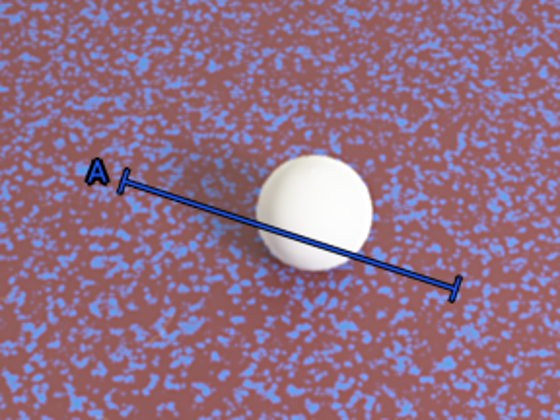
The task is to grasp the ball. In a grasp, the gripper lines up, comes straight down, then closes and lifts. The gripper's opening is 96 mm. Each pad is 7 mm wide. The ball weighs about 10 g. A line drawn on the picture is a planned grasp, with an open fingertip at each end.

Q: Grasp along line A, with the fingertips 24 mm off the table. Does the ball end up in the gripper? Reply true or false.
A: false
